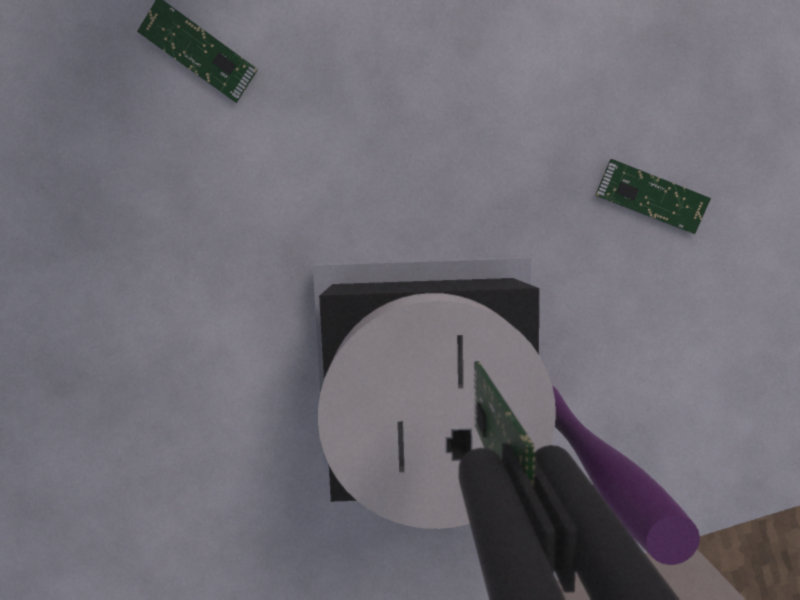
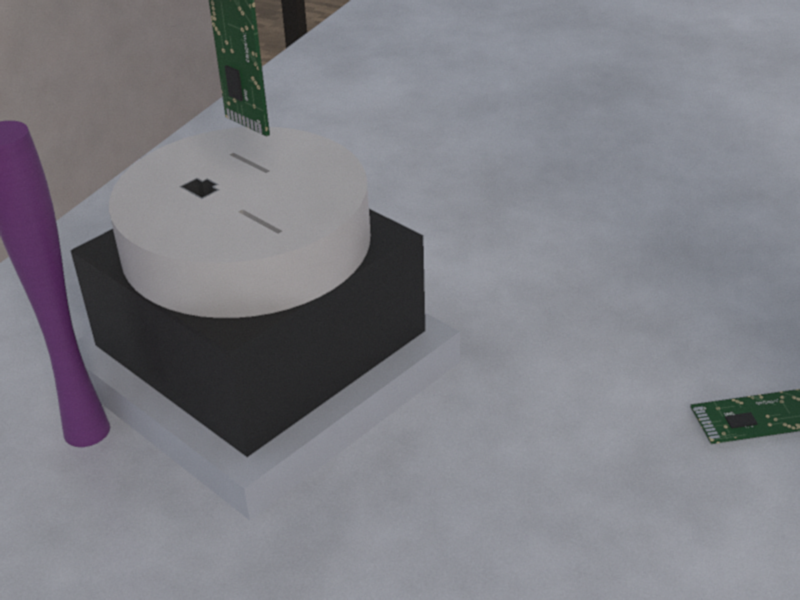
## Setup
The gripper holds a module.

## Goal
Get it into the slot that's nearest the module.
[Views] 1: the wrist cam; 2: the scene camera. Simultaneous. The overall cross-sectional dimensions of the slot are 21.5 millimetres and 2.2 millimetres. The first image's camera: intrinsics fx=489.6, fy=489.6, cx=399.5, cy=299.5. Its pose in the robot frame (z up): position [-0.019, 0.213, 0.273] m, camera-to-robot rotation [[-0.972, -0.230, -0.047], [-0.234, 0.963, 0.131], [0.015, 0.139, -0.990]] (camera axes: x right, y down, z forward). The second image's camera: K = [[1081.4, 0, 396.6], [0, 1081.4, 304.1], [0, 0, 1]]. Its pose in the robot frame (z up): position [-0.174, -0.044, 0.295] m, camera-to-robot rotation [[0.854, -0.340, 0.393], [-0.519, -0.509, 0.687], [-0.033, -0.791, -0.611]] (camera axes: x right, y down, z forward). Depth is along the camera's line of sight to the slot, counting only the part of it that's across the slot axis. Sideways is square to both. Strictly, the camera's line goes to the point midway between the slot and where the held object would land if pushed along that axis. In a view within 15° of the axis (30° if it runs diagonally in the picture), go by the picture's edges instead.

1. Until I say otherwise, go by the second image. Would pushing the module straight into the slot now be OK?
Yes. It's lined up and straight, so guide it straight in.
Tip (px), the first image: (476, 393)
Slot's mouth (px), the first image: (460, 362)
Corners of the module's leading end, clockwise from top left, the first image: (473, 361), (478, 360), (479, 424), (474, 425)
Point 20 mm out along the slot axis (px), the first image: (468, 377)
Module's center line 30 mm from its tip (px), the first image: (496, 432)
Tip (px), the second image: (247, 126)
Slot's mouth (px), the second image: (260, 221)
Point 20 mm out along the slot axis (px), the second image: (253, 171)
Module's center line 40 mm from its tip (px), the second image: (232, 9)
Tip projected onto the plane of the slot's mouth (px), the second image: (260, 221)
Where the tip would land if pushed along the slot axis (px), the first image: (460, 361)
